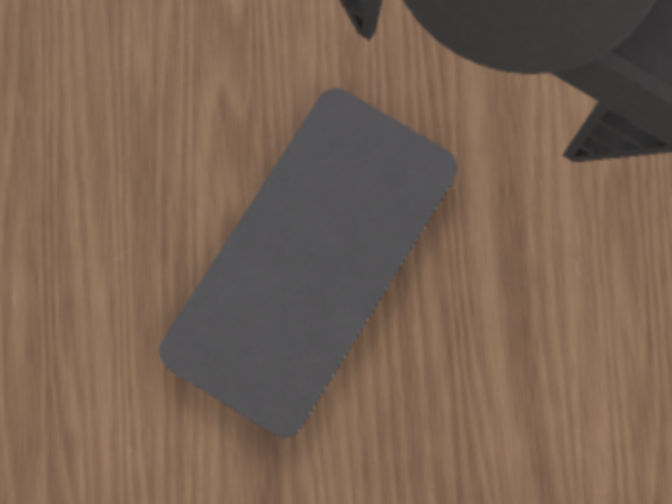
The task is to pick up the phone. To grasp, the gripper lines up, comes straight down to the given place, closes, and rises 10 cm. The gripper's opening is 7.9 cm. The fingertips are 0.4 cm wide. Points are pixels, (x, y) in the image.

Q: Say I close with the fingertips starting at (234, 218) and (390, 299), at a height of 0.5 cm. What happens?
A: It's held firmly, and lifts cleanly.
